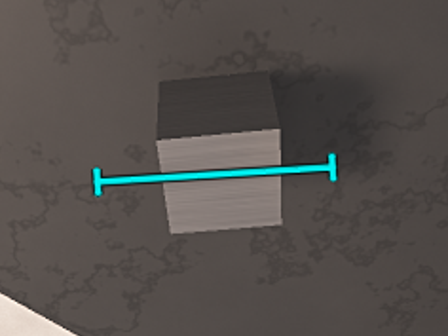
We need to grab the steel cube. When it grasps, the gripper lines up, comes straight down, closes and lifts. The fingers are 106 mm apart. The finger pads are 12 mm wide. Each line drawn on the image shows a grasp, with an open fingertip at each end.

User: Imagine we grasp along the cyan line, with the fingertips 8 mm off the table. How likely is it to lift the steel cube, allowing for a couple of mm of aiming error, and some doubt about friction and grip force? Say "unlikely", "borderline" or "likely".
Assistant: likely
